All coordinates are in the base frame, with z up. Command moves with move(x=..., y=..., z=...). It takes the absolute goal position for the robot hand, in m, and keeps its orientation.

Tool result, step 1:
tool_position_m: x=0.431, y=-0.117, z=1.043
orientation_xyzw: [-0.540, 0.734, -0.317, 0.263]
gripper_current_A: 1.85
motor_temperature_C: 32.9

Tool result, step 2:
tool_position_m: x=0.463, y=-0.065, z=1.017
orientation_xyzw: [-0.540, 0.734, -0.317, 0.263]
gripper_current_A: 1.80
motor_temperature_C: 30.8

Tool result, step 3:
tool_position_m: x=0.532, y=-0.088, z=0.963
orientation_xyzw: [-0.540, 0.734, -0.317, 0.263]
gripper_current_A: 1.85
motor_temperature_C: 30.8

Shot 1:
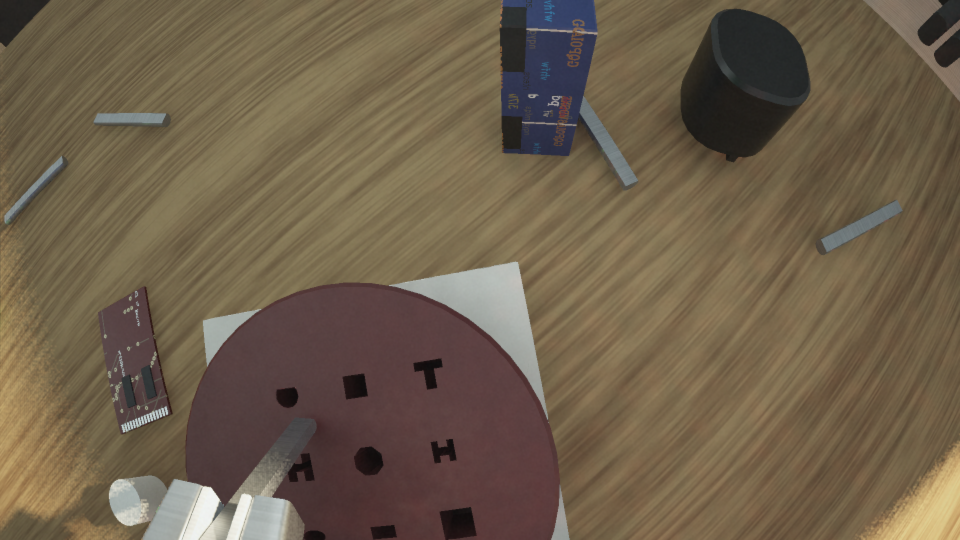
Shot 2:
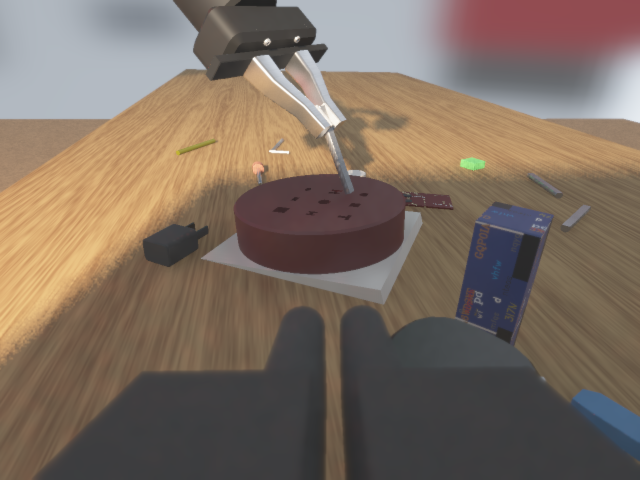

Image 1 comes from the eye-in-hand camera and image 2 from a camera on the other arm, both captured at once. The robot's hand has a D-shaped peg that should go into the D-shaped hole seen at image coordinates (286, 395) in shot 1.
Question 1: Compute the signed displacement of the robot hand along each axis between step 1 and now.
x=0.101, y=0.029, z=-0.080

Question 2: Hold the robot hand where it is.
move(x=0.532, y=-0.088, z=0.963)
